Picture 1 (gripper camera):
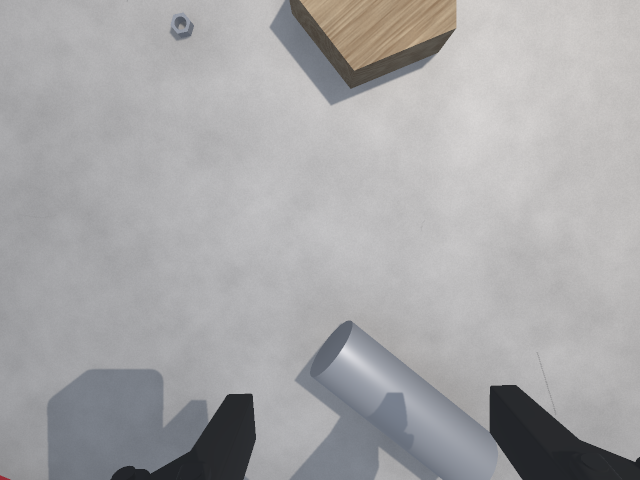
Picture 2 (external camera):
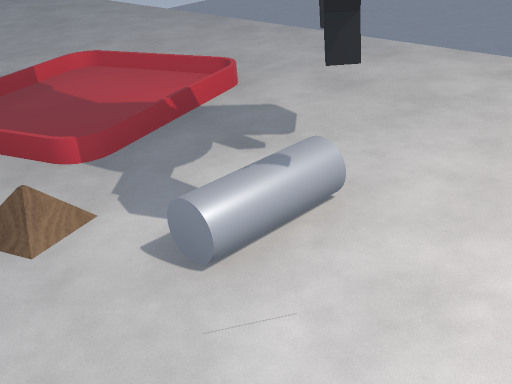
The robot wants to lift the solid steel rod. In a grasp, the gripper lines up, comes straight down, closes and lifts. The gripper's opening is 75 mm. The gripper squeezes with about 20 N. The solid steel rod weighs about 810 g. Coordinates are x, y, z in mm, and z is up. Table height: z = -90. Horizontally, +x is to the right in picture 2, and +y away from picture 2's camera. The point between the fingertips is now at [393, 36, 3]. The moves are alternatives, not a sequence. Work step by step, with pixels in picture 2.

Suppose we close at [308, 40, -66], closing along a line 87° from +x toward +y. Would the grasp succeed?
Open fingertips: [185, 201] and [204, 148]
Their height above the table: 24 mm
Way in: a finger hits the solid steel rod at [195, 189].
Answer: No.

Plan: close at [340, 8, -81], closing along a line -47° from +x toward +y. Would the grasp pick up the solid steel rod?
Open fingertips: [208, 197] and [303, 236]
Their height above the table: 9 mm
Way in: clear.
The fingers overlap it by 27 mm from their tips.
Width at the pads: 36 mm
Once gripped, the pads press on it head-on.
Weight: about 810 g
Center of mass: [261, 195], 8 mm horizontally from the middle of where it's gripped
The pads can hold that.
Answer: Yes

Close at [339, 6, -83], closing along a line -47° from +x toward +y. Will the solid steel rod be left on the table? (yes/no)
Open fingertips: [206, 203] and [300, 243]
Their height above the table: 7 mm
Way in: clear.
The fingers overlap it by 30 mm from their tips.
Width at the pads: 36 mm
Once gripped, the pads press on it head-on.
Weight: about 810 g
Center of mass: [261, 195], 10 mm horizontally from the middle of where it's gripped
The pads can hold that.
Answer: no

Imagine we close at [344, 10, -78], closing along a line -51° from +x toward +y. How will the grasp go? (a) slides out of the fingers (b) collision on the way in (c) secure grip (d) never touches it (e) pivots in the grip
Open fingertips: [218, 190] and [305, 232]
Their height above the table: 12 mm
Way in: clear.
The fingers overlap it by 25 mm from their tips.
Width at the pads: 37 mm
Once gripped, the pads press on it about 5° from head-on.
Weight: about 810 g
Center of mass: [261, 195], 4 mm horizontally from the middle of where it's gripped
The pads can hold that.
Answer: c

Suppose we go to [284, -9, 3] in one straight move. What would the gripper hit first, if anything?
Path of the gripper's tip: [338, 42] to [116, 83]
Height above the table: 93 mm to 93 mm
Nothing is in the way.
Answer: Nothing

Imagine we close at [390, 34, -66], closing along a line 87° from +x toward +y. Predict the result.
Open fingertips: [341, 193] and [334, 141]
Their height above the table: 24 mm
Way in: clear.
The fingers overlap it by 12 mm from their tips.
They meet a corner or a slope.
That's too steep for friction to hold.
Answer: It slips out as the fingers close.
